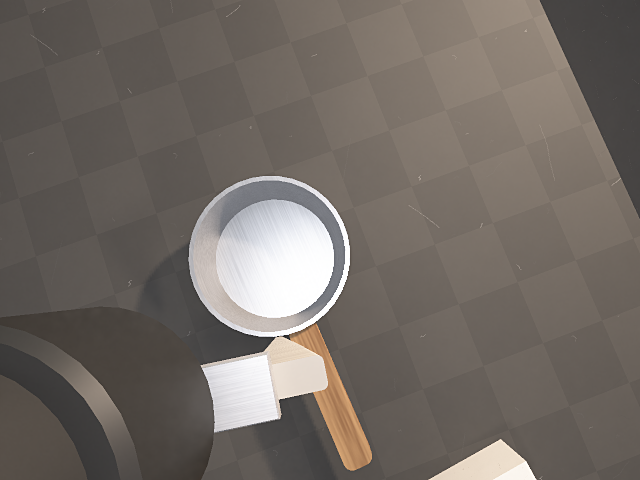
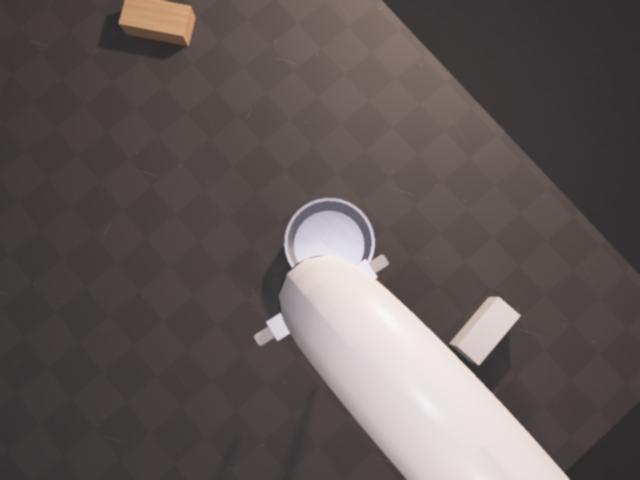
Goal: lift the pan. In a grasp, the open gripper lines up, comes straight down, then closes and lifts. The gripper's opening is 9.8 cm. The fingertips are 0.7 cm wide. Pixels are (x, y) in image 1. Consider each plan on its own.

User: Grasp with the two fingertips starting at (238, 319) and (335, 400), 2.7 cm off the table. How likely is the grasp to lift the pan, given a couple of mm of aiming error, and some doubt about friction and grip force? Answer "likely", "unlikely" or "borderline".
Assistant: unlikely

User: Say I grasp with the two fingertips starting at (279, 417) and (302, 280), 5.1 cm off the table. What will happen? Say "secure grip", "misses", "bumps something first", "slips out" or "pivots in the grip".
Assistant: misses
